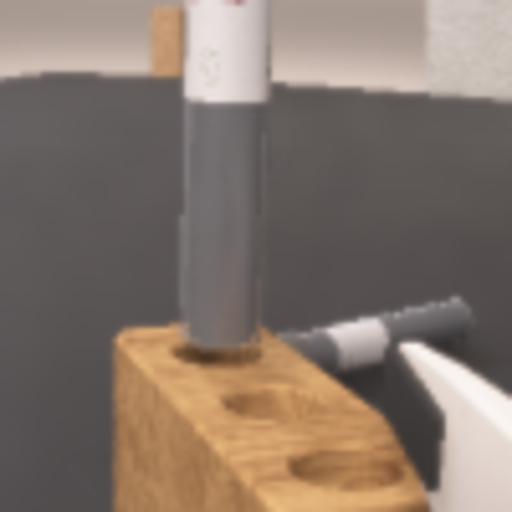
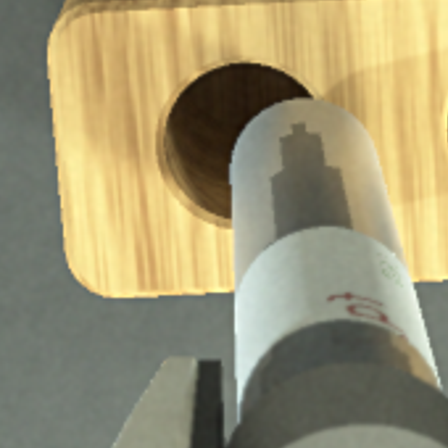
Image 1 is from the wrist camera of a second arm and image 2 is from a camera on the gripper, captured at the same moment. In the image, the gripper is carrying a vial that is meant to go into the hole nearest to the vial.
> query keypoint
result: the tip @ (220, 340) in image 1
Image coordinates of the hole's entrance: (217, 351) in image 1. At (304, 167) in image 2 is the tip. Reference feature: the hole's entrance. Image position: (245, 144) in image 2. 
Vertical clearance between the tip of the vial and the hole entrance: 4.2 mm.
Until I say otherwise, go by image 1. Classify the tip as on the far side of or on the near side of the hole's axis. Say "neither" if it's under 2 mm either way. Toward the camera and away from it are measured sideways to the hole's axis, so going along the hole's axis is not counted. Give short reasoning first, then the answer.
Image 1: tip at (220, 340), hole at (217, 351)
Image 2: tip at (304, 167), hole at (245, 144)
Let g be the gap along the axis, d the offset away from image 1's camera, and s the offset to the right in image 1
s ≈ 0.5 mm
In image 1 it looks 2.1 mm out along the axis: 0.95 g + 0.3 d = 2.1
In image 2 it looks 6.1 mm across the axis (right is positive): -0.97 d + 0.25 s = 6.1
Solving: g = 4.2 mm, d = -6.2 mm
=> near side
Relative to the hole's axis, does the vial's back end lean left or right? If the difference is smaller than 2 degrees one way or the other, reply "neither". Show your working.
Tip at (220, 340)
50 mm back along its center line: (228, 75)
If it were straight, that would be at (226, 75)
The difference has a component of 1.8 px right
At about 5.54 px/mm, that's 1.8 / 5.54 = 0.3 mm
Its back end leans asin(0.3 / 50) = 0° that way
=> neither
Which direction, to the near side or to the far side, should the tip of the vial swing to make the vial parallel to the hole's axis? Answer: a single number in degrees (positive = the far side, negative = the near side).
-1
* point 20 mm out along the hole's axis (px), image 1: (220, 251)
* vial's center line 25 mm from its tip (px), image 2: (315, 239)
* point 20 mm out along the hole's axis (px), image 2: (244, 197)
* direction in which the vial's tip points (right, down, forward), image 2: [-0.05, -0.31, 0.95]
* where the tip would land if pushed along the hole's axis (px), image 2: (303, 157)
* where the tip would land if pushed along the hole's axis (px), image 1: (219, 361)
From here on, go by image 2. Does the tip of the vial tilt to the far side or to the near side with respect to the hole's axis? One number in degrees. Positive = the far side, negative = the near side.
0
